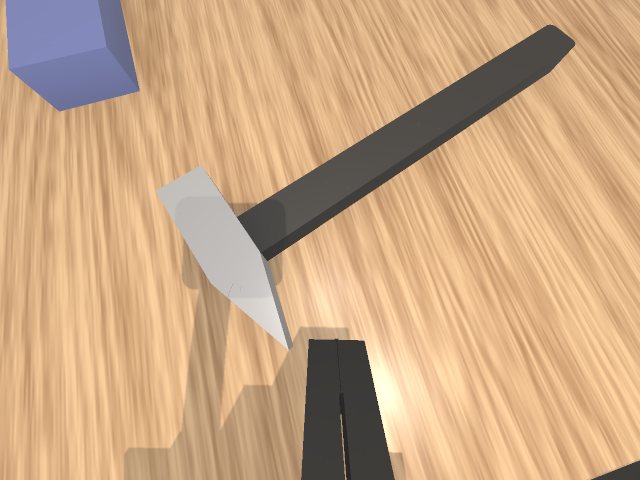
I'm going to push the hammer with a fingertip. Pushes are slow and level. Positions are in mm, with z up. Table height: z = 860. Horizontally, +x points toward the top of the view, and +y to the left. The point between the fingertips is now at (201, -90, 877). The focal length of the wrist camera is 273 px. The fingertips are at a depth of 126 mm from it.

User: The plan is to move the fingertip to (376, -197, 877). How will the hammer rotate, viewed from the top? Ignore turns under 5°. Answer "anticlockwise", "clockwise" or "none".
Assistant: anticlockwise
